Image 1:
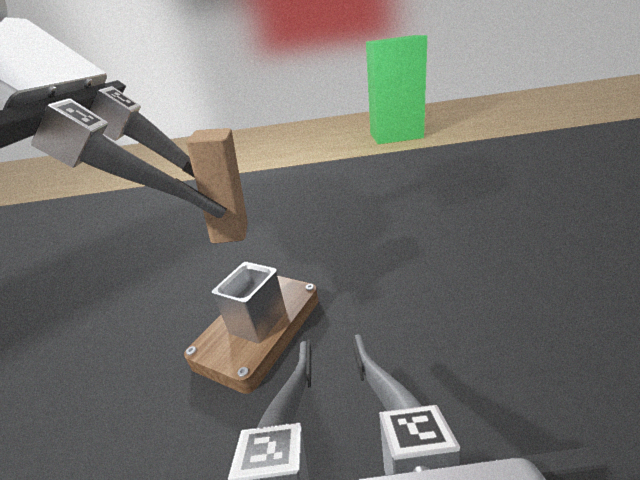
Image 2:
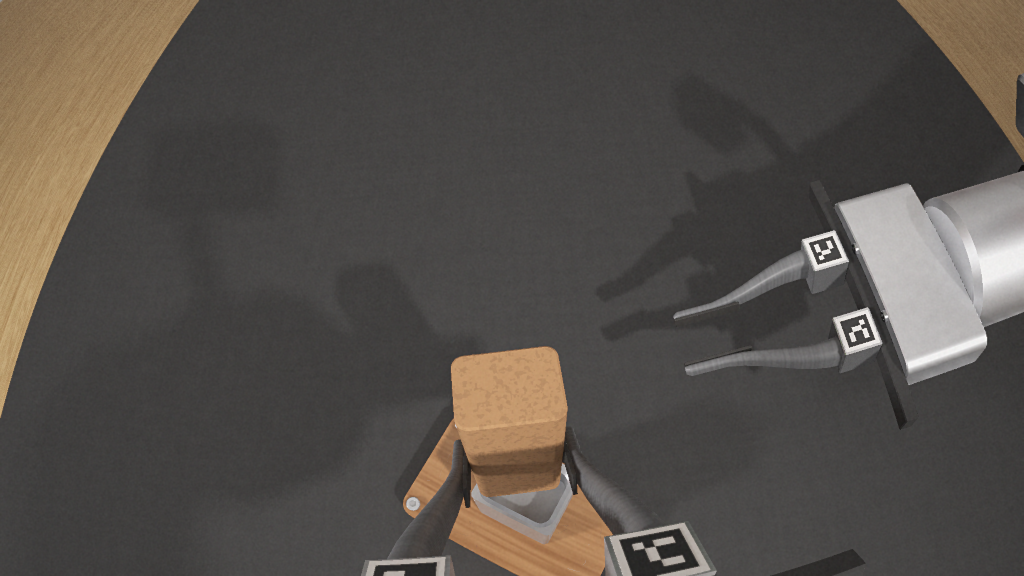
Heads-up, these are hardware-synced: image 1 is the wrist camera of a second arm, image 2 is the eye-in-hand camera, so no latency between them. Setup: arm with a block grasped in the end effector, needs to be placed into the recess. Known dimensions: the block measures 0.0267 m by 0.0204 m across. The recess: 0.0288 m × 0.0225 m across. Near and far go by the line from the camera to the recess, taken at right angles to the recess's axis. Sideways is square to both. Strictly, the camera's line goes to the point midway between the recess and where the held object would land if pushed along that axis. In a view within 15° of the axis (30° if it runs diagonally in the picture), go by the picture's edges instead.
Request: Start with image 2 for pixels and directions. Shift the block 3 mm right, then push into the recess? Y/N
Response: No. Swing the block's tail end 5° down in the image, pivoting on its lower end. Twist it 35° clockwise, as seen from its tail end. Then make that move, and slide it straight in.
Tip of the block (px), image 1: [230, 231]
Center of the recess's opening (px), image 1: [244, 280]
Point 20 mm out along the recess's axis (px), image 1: [236, 256]
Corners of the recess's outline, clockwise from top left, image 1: [217, 290], [245, 265], [270, 271], [244, 297]
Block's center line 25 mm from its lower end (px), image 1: [222, 194]
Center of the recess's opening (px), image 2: [526, 485]
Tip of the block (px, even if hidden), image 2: [517, 465]
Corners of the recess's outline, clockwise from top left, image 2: [507, 445], [571, 476], [545, 526], [480, 493]
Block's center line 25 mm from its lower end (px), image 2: [513, 438]
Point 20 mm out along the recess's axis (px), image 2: [525, 474]
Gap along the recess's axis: 37 mm
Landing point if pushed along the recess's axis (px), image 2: [519, 486]
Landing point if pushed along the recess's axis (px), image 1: [245, 278]

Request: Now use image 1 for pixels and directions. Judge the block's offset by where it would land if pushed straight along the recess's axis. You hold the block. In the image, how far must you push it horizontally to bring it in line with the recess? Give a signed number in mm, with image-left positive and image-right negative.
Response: +1 mm

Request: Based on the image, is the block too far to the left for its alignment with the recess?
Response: No
